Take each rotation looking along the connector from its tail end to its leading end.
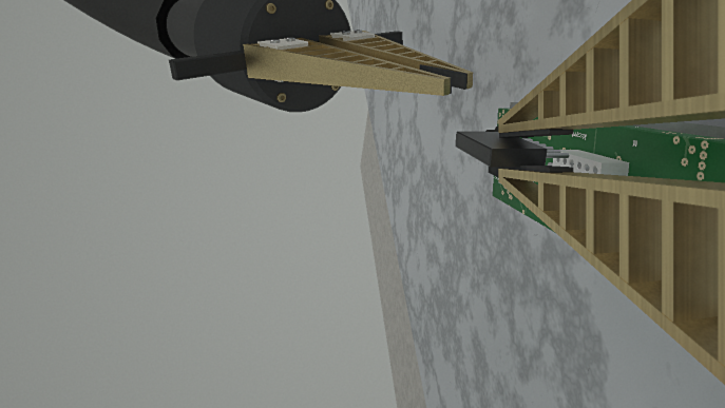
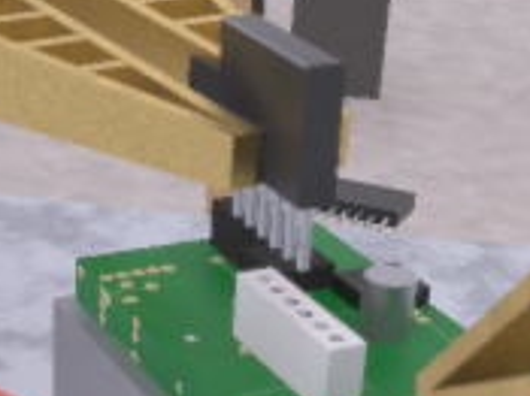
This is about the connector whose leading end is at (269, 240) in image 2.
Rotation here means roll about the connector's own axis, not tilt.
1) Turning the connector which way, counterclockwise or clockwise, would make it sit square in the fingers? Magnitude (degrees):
Counterclockwise, 13°

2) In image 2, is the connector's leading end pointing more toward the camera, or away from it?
Away
